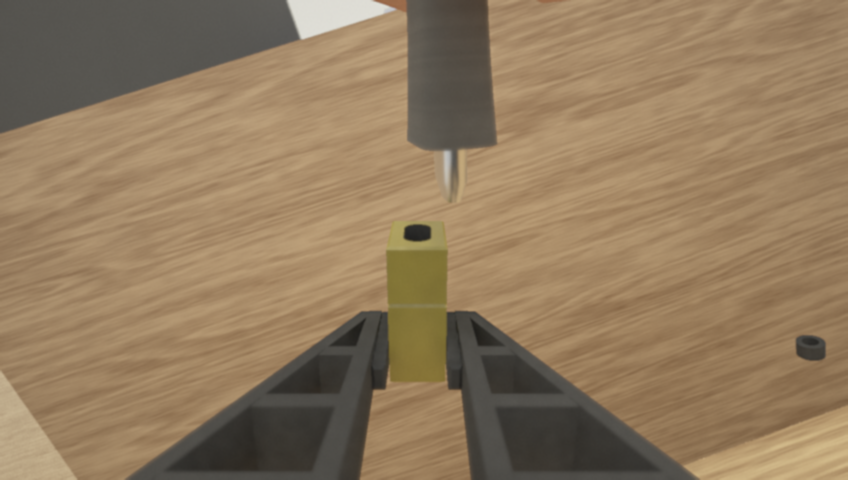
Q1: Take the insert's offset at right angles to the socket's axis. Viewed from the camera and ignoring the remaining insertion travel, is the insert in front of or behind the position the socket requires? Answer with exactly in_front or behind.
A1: in_front
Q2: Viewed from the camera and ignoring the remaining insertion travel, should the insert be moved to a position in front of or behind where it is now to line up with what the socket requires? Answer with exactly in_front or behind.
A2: behind
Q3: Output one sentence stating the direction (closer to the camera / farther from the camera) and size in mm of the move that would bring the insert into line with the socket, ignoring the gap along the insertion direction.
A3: Move it 4 mm farther from the camera.
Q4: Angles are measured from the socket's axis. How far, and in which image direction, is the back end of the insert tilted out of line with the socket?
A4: 3° to the left
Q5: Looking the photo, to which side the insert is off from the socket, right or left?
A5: Right
